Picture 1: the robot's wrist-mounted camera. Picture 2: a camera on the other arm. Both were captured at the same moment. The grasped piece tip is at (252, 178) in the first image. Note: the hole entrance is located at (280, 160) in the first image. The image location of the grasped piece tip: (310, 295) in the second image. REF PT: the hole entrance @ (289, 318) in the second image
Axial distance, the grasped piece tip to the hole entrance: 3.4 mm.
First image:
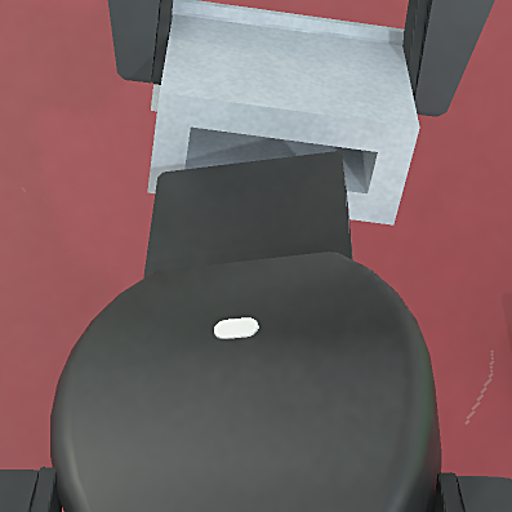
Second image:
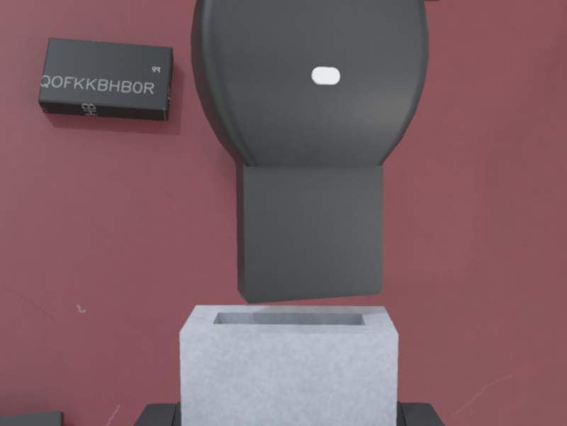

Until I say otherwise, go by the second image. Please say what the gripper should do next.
Swing the grasped piece's tail end 2° towards the camera, pivoting on its tip. Roll it 17° clockwise, as seen from its tail end. Move the grasped piece 3.3 mm left and 0.8 mm towards the camera. Then push it straight in.

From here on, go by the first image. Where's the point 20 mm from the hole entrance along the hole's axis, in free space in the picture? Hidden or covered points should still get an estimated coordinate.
(281, 264)

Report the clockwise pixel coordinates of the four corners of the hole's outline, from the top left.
(190, 126), (377, 152), (367, 193), (184, 169)

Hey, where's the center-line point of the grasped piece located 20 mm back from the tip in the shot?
(250, 292)

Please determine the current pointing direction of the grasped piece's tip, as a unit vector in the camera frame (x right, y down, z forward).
[0.03, -0.56, 0.83]

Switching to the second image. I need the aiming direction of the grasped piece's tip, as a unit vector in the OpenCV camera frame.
[0.01, 1.00, 0.08]

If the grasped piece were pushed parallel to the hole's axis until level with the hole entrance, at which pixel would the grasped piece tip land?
(310, 317)

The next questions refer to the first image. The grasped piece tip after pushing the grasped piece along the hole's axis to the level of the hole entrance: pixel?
(252, 162)

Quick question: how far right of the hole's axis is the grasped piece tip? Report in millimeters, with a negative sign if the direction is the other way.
-3.4

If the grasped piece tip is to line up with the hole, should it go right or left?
right
